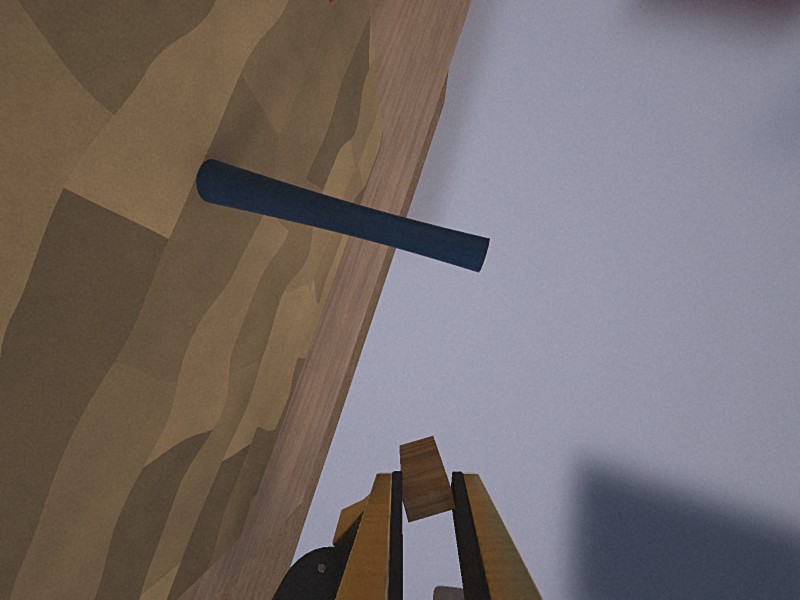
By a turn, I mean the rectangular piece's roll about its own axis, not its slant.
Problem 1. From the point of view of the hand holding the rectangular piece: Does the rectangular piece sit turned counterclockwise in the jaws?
yes
